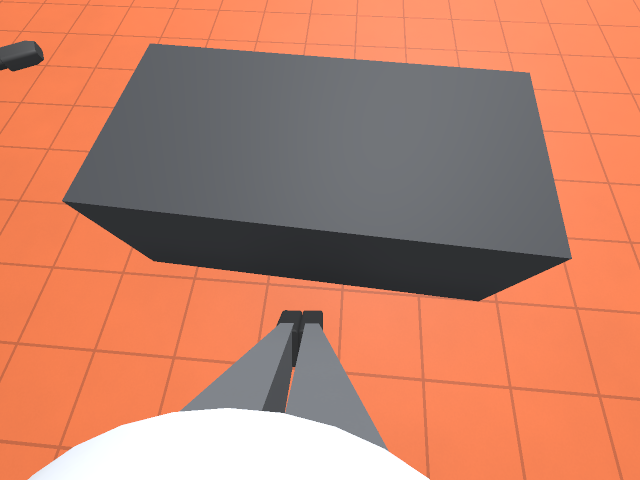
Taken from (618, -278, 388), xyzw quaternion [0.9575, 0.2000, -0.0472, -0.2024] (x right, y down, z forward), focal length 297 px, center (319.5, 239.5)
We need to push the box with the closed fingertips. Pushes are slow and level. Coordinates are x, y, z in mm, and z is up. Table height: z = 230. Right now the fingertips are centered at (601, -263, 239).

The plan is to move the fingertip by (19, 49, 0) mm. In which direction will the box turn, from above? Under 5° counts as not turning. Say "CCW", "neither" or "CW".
CCW

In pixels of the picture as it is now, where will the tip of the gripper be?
(373, 253)
